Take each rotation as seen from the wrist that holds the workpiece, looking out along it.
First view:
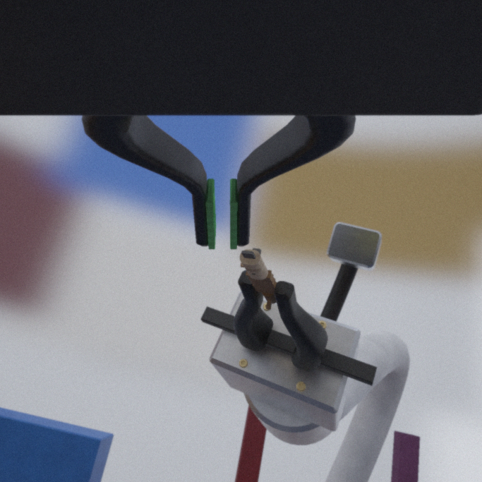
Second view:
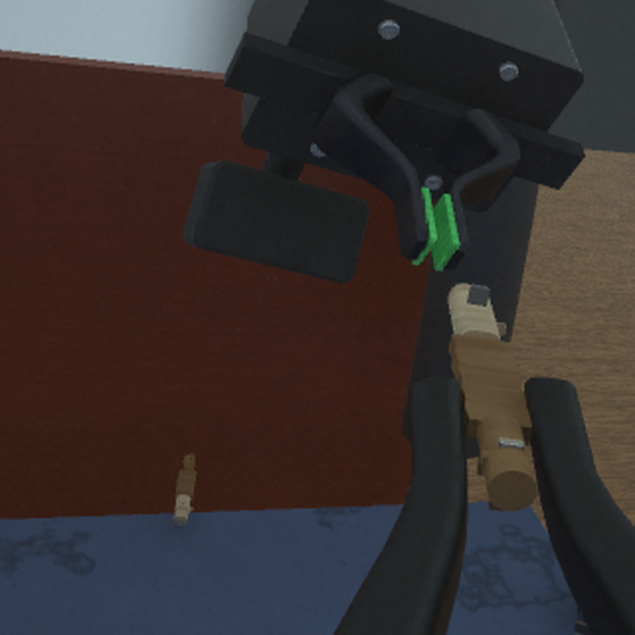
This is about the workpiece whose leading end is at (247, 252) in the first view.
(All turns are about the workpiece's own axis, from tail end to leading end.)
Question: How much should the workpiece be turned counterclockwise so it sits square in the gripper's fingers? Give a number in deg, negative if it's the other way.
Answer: 10
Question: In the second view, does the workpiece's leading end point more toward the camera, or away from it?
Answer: Away
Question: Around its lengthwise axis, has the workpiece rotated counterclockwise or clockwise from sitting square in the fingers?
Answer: Clockwise
